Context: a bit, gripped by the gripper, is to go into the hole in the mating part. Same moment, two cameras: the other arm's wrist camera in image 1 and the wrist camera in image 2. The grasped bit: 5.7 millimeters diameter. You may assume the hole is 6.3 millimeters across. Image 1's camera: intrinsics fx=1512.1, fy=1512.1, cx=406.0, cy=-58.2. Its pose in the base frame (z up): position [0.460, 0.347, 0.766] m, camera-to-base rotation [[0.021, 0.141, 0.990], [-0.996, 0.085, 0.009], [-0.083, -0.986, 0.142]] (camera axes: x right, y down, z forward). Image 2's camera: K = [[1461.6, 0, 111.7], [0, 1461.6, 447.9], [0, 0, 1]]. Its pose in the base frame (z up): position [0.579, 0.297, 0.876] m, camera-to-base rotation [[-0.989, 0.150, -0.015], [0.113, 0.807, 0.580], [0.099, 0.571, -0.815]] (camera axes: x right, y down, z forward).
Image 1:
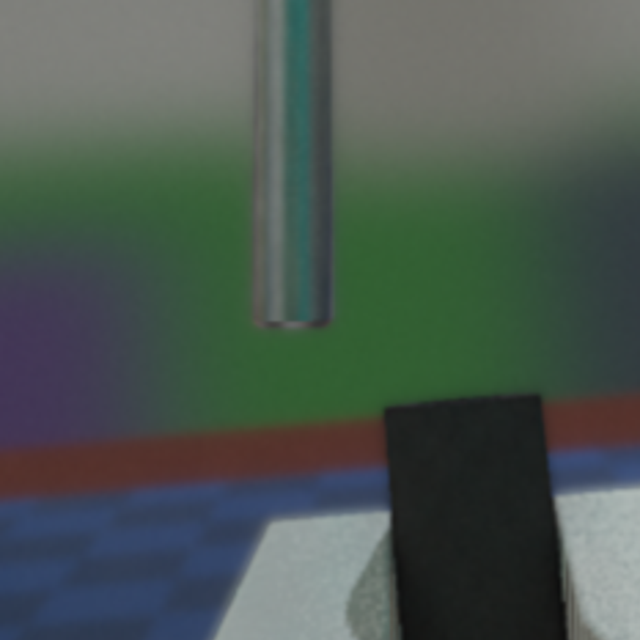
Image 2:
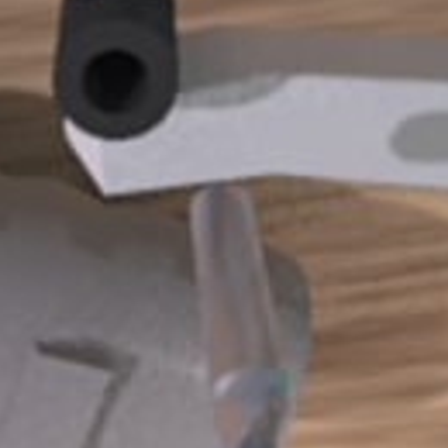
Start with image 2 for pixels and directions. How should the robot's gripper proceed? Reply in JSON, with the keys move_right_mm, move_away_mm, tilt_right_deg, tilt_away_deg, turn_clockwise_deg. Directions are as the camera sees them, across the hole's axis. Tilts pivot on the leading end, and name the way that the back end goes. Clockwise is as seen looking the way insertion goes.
{"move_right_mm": -9.2, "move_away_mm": -10.3, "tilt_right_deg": -1, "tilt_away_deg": 4, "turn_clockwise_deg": 0}
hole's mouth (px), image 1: x=461, y=398
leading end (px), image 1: x=293, y=329
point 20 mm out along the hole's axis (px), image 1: x=435, y=121
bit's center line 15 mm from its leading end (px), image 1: x=293, y=106
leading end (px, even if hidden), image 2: x=221, y=209
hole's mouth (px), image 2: x=115, y=82
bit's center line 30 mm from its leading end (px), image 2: x=245, y=368
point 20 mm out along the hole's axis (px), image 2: x=112, y=180
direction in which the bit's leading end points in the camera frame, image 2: [0.00, -0.53, 0.85]
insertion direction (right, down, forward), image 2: [0.01, -0.59, 0.81]
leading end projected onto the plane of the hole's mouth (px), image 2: x=218, y=181
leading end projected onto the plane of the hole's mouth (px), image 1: x=299, y=418
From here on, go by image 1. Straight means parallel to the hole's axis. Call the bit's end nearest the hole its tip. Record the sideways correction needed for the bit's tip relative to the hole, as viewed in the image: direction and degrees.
Right, 4°
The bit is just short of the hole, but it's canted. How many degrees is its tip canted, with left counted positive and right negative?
+4°
